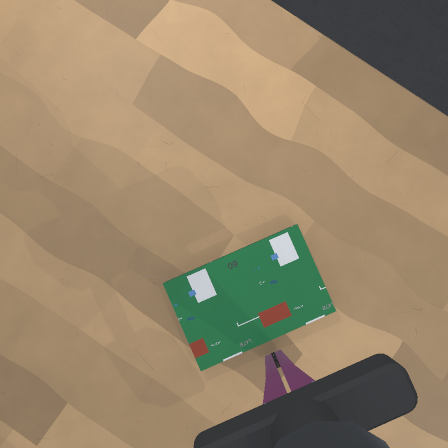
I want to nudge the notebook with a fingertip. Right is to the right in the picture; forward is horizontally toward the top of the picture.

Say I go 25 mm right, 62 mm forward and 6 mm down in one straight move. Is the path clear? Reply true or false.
false
